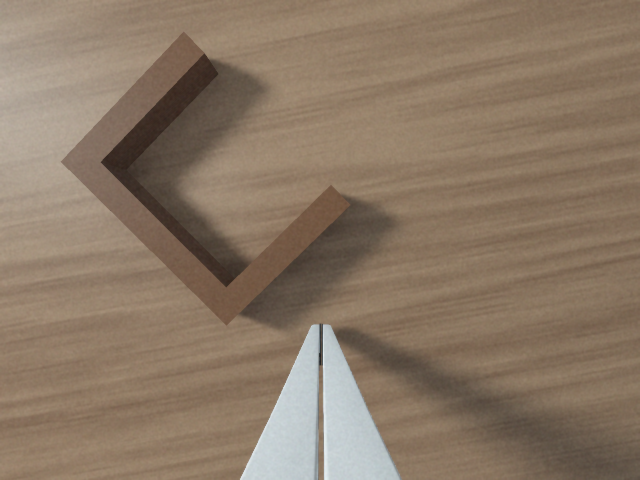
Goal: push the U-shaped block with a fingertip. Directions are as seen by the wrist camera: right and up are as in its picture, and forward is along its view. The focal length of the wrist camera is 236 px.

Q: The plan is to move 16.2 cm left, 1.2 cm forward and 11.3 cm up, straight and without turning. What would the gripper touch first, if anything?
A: The U-shaped block

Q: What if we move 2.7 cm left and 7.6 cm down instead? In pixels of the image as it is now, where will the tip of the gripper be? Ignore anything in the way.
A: [277, 452]
